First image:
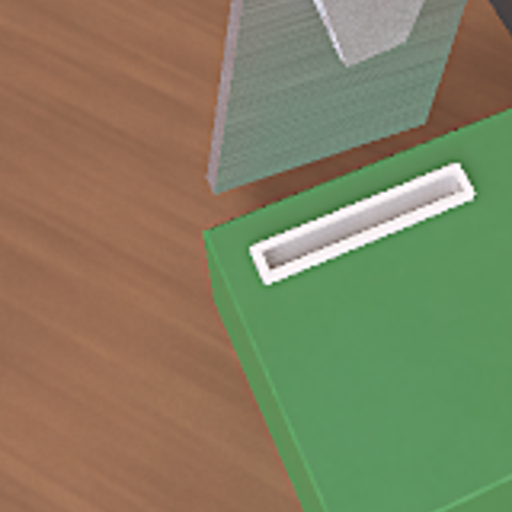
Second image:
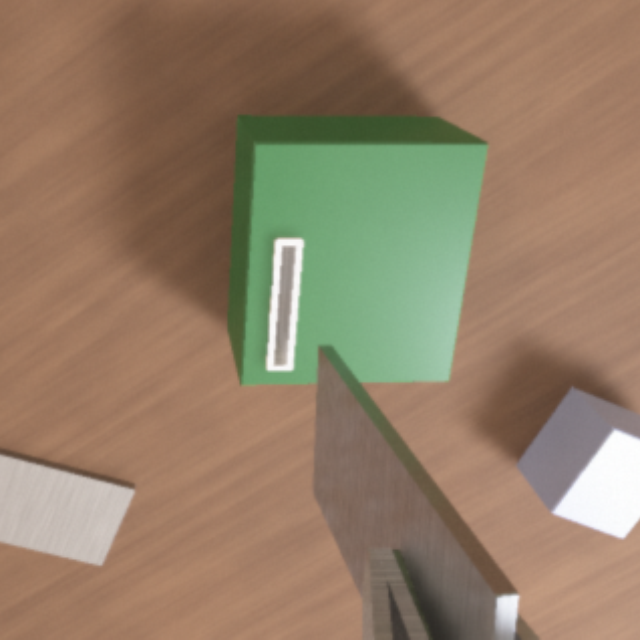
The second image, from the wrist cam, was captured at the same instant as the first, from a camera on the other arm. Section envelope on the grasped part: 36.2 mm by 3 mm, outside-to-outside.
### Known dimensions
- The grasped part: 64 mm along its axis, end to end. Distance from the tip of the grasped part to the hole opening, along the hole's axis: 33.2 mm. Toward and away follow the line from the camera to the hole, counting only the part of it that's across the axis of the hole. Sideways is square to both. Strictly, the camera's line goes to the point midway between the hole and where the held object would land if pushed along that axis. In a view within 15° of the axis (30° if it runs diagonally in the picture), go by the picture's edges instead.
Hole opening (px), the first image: [364, 220]
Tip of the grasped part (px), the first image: [318, 150]
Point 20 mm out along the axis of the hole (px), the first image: [364, 163]
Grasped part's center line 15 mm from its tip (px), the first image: [331, 100]
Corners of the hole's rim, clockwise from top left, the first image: [260, 251], [454, 172], [464, 190], [269, 270]
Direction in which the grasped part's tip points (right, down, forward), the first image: [-0.19, 0.60, 0.77]
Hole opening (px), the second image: [284, 307]
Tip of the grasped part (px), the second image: [321, 419]
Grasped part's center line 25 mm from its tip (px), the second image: [367, 498]
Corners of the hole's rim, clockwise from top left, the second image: [281, 245], [296, 245], [287, 365], [272, 365]
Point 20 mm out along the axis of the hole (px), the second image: [302, 351]
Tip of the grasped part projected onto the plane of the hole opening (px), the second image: [288, 335]
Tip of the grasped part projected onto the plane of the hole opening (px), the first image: [322, 247]
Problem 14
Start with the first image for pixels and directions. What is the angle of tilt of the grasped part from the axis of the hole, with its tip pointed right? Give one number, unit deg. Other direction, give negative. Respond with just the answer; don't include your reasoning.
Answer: -8
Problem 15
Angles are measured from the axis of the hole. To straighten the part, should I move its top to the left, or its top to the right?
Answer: Top to the left
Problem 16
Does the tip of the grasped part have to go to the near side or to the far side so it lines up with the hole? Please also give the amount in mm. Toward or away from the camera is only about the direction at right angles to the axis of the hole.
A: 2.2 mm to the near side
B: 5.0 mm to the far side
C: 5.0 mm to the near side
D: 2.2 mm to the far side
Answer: B
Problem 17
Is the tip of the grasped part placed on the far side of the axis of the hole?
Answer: No
